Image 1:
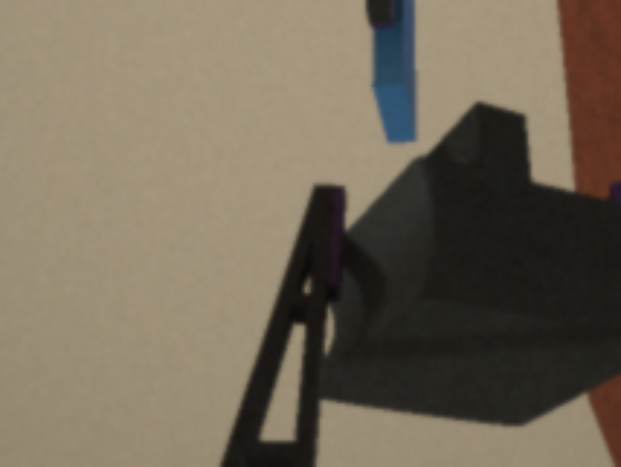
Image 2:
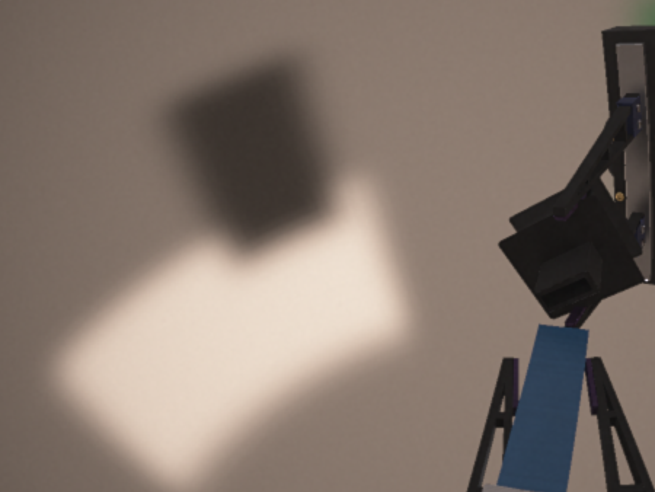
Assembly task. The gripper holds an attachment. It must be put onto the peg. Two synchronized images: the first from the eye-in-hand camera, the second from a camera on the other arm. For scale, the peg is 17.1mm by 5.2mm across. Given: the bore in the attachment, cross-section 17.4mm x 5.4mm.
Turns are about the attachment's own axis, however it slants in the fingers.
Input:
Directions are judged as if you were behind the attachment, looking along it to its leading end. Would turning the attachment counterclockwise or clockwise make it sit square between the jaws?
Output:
counterclockwise

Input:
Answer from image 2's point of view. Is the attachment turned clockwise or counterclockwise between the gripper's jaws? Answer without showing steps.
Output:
counterclockwise

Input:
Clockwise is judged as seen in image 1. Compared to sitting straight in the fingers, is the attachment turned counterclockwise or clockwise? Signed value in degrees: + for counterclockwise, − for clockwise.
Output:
-26

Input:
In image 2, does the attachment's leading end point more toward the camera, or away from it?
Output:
toward
